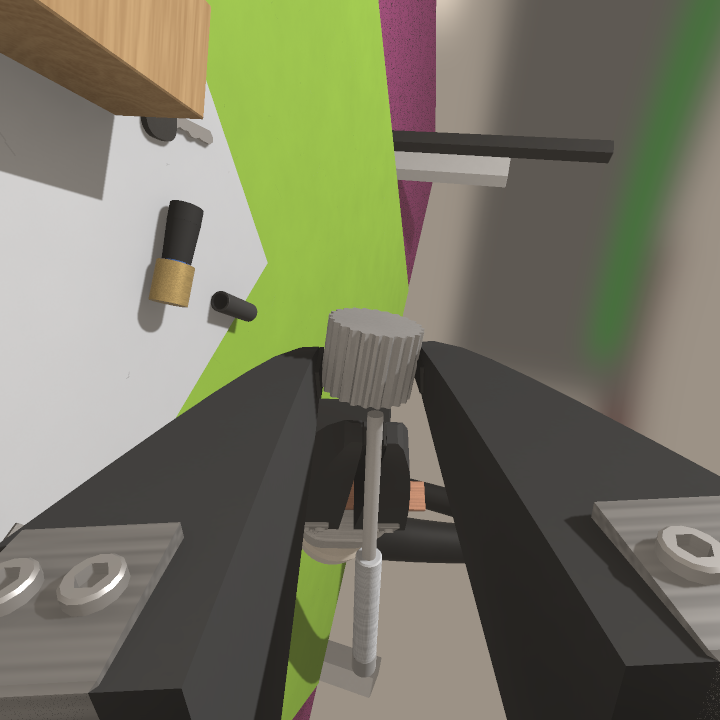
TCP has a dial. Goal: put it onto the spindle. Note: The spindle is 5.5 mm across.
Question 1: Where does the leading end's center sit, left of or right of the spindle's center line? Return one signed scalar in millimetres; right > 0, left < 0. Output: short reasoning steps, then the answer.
Leading end at (365, 387), spindle at (375, 414)
Gap along the axis ≈ 11.1 mm
Pushed straight on, it lands at (364, 417)
Its miss has a component of 11.1 px left
Scale that way ≈ 2.99 px/mm
Offset = 11.1 / 2.99 = 3.7 mm
=> -3.7
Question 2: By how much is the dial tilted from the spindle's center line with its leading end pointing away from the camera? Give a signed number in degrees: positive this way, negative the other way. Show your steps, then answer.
Leading end at (365, 387)
20 mm back along its center line: (375, 328)
If it were straight, that would be at (367, 327)
The difference has a component of 0.2 px farther from the camera
At about 0.96 px/mm, that's 0.2 / 0.96 = 0.2 mm
Its rear end leans asin(0.2 / 20) = 1° that way, so its leading end points closer to the camera
=> -1
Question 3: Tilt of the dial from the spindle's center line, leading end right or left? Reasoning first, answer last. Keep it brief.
Leading end at (365, 387)
20 mm back along its center line: (375, 328)
If it were straight, that would be at (367, 327)
The difference has a component of 8.2 px right
At about 3.28 px/mm, that's 8.2 / 3.28 = 2.5 mm
Its rear end leans asin(2.5 / 20) = 7° that way, so its leading end points left
=> left
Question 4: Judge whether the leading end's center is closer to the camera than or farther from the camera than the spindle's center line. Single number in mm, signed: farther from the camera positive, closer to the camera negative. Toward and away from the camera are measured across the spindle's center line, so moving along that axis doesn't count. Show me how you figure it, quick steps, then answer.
Leading end at (365, 387), spindle at (375, 414)
Gap along the axis ≈ 11.1 mm
Pushed straight on, it lands at (364, 417)
Its miss has a component of 4.2 px closer to the camera
Scale that way ≈ 1.45 px/mm
Offset = 4.2 / 1.45 = 2.9 mm
=> -2.9
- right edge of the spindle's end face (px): (383, 414)
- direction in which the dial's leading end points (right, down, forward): [-0.16, 0.92, 0.35]
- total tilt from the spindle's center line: 7°
